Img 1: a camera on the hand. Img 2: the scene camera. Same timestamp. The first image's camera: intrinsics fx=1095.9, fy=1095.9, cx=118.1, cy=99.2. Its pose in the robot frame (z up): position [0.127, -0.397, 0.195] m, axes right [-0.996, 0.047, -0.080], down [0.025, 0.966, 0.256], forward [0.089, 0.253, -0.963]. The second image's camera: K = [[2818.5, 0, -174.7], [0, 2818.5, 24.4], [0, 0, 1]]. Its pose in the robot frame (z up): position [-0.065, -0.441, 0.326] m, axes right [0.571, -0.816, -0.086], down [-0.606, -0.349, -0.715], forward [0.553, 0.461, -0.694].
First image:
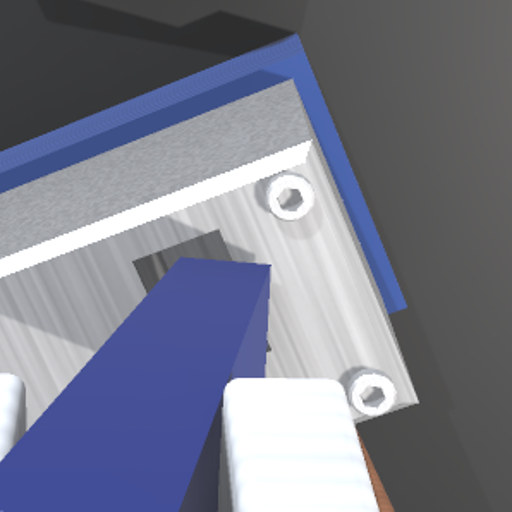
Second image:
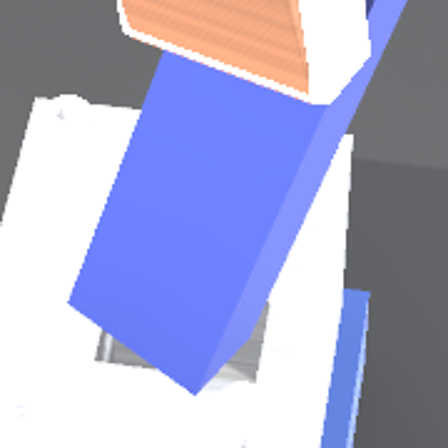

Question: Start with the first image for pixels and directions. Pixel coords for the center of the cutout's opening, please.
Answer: x=202, y=306

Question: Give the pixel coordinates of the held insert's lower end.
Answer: x=222, y=328

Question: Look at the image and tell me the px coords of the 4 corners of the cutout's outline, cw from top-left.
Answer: x=132, y=261, x=218, y=228, x=272, y=350, x=186, y=380

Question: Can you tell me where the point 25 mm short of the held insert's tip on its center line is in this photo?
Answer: x=199, y=378

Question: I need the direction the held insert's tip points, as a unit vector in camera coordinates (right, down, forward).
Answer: [0.20, -0.03, 0.98]

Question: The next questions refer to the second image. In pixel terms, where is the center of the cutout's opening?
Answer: x=182, y=331

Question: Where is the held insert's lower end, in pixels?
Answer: x=156, y=324

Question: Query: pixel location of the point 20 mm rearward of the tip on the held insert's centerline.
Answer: x=200, y=221

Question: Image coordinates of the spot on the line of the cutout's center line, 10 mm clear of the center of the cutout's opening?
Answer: x=183, y=278

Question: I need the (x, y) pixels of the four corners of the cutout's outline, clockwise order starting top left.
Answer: x=112, y=281, x=270, y=302, x=255, y=383, x=94, y=361

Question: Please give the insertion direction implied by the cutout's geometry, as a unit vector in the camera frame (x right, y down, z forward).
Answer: [0.09, 0.71, 0.69]

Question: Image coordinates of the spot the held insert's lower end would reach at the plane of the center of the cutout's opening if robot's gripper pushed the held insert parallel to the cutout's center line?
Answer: x=157, y=339

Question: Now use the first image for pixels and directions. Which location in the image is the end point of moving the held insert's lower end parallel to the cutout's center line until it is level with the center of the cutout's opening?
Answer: x=222, y=319

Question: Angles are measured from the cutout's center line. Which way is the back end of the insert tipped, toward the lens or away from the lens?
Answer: Toward the lens

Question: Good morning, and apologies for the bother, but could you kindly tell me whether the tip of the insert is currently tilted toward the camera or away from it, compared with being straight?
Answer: Away

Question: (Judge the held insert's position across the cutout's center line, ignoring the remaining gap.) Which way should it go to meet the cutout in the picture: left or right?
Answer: Left

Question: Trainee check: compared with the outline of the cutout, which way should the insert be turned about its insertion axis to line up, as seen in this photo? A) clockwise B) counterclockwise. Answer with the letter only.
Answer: B

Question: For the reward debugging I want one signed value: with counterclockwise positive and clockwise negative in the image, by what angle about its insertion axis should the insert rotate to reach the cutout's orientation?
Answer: 24.5°

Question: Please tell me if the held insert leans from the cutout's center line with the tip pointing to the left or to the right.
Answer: right

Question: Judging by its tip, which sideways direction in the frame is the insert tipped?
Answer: Right

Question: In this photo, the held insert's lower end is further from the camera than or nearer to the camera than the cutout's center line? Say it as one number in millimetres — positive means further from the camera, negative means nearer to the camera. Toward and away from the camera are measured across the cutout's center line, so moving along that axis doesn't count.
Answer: 2.0
